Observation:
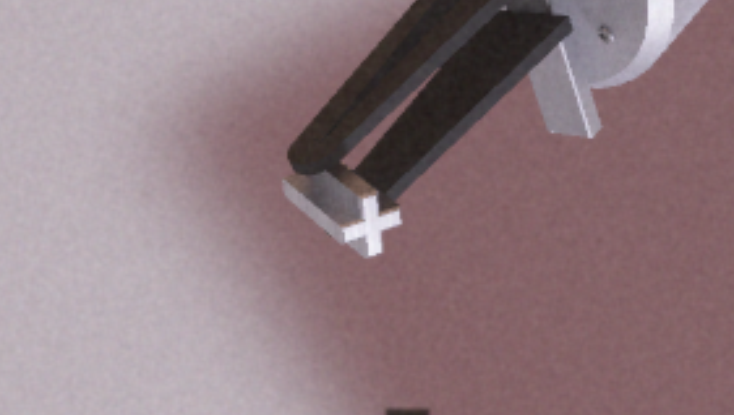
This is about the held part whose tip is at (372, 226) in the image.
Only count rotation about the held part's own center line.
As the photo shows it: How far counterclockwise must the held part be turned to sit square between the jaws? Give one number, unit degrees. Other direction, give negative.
18
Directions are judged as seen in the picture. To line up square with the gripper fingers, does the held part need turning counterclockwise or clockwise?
Counterclockwise
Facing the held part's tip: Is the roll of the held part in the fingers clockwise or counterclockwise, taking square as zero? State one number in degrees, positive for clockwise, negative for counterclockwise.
18
